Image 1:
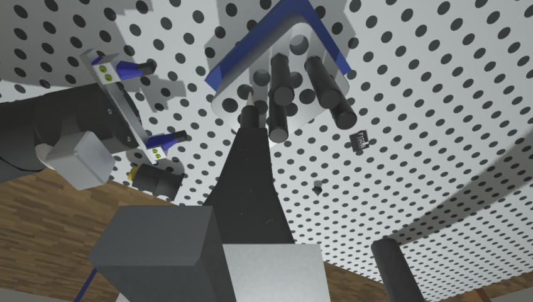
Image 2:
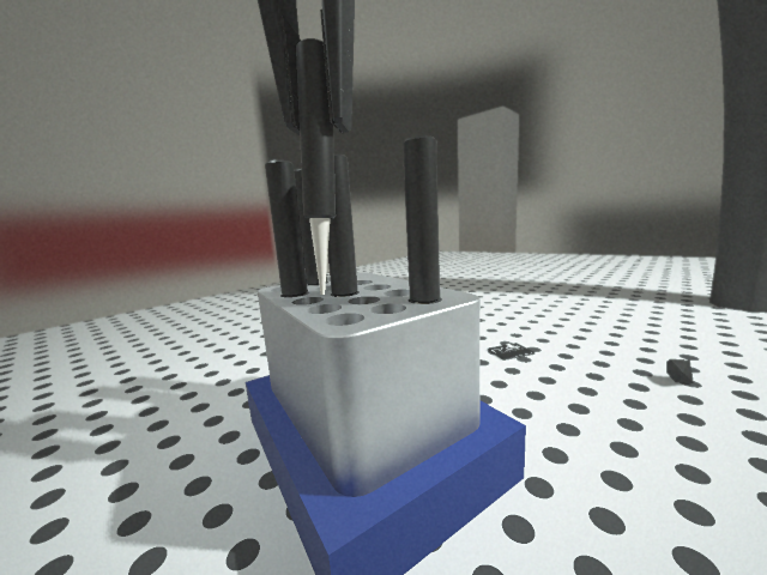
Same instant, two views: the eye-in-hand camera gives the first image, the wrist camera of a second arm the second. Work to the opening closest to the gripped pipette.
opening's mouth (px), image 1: (245, 92)
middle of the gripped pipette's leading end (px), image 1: (250, 92)
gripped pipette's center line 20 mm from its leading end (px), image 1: (250, 104)
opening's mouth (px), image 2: (324, 308)
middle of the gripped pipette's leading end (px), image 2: (322, 294)
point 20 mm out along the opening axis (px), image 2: (319, 260)
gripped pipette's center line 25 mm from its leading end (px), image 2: (320, 234)
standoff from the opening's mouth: 5 mm
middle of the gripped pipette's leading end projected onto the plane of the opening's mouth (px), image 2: (323, 305)
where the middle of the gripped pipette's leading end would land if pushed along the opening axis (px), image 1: (250, 90)

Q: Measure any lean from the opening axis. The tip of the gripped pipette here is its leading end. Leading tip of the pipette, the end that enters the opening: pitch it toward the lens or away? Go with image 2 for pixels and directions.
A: Away

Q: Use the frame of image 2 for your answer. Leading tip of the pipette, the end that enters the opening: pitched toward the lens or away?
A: Toward the lens

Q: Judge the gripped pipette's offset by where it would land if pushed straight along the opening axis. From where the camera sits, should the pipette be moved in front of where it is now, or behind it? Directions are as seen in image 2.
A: in front

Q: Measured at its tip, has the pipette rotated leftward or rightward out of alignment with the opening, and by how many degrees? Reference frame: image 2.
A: Leftward, 4°
